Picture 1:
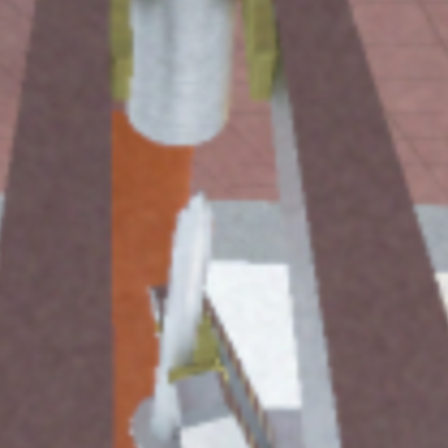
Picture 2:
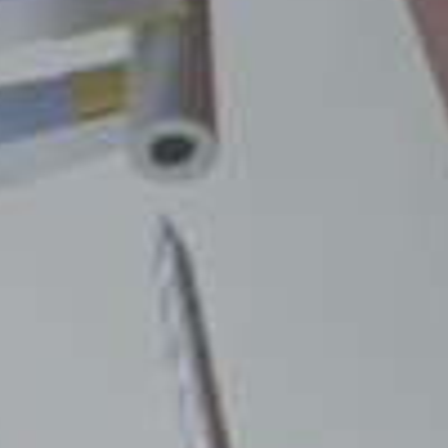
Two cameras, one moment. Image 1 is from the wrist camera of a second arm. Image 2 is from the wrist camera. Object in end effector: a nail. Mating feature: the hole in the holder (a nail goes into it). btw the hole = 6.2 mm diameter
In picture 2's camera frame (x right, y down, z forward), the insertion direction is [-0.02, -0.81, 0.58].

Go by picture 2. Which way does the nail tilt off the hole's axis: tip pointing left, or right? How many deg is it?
Left, 7°
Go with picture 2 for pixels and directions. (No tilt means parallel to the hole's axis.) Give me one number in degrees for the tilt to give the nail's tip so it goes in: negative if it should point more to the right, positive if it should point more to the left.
-7°
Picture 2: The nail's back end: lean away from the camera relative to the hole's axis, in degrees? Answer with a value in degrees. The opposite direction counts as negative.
1
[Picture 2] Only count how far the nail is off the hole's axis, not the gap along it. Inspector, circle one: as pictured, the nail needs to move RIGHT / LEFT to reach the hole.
Right
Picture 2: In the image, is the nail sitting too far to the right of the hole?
No
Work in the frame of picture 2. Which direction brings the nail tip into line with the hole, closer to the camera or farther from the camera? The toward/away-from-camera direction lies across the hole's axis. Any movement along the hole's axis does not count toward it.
Farther
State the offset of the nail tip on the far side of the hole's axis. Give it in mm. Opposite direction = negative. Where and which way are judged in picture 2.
-3
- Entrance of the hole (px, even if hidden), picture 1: (177, 107)
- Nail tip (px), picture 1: (200, 191)
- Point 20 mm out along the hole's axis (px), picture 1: (172, 213)
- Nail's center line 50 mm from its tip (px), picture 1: (174, 373)
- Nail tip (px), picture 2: (162, 215)
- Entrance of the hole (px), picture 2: (173, 152)
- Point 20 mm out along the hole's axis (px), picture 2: (177, 266)
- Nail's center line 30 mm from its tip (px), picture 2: (200, 410)
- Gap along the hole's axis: 14 mm
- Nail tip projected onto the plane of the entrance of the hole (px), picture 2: (160, 135)
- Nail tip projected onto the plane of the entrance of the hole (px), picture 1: (206, 114)
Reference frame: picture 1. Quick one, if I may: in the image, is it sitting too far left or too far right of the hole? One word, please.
right
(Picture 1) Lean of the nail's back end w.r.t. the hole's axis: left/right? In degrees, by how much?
Left, 2°
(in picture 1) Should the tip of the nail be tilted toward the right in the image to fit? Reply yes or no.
no
